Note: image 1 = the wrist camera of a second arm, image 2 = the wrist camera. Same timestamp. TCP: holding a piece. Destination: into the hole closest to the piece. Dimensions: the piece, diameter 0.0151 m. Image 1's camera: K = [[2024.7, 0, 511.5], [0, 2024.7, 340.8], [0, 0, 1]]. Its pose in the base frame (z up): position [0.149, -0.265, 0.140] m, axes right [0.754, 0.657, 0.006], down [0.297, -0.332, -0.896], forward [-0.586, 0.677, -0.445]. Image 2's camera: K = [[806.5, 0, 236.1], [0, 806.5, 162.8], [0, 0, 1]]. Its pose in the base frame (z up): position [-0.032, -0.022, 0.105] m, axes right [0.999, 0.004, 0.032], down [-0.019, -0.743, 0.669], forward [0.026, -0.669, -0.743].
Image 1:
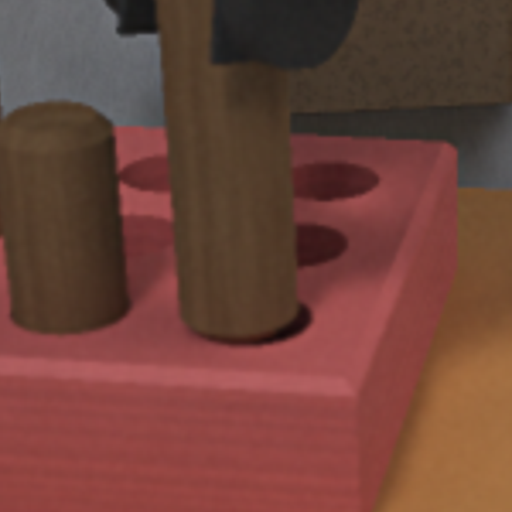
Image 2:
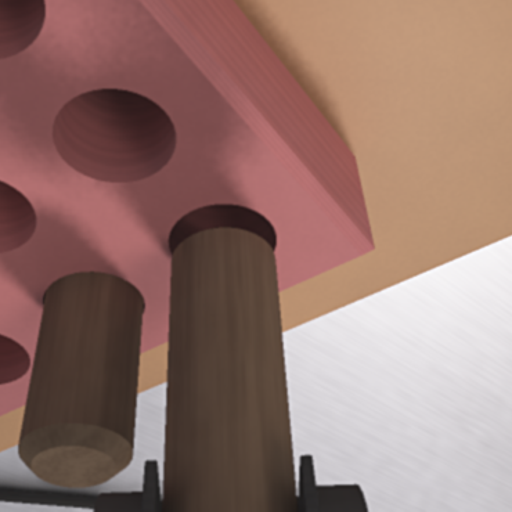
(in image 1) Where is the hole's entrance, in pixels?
(252, 319)

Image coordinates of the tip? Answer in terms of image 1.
(239, 324)

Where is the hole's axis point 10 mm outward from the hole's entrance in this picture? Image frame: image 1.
(248, 248)

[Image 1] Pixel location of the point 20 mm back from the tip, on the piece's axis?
(231, 179)

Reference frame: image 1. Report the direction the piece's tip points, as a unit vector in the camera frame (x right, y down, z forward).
[-0.01, 0.90, 0.44]

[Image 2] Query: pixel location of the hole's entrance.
(222, 242)

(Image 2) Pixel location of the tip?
(223, 253)

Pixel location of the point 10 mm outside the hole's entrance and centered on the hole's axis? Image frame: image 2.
(224, 297)

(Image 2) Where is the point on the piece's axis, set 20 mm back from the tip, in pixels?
(226, 371)

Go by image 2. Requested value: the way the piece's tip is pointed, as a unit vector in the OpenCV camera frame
[-0.03, -0.67, 0.74]

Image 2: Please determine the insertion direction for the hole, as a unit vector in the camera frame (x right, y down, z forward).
[-0.03, -0.67, 0.74]

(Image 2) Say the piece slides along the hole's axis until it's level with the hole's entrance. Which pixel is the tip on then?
(223, 252)

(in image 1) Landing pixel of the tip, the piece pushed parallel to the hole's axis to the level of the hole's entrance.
(239, 325)

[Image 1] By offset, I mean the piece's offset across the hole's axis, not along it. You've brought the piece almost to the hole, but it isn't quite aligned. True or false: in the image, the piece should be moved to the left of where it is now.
False

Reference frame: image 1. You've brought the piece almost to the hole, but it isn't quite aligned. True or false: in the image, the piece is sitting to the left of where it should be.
True

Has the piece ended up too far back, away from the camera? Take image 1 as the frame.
No

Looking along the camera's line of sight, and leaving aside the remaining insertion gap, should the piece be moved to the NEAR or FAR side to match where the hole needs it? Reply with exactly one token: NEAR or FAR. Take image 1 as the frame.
FAR
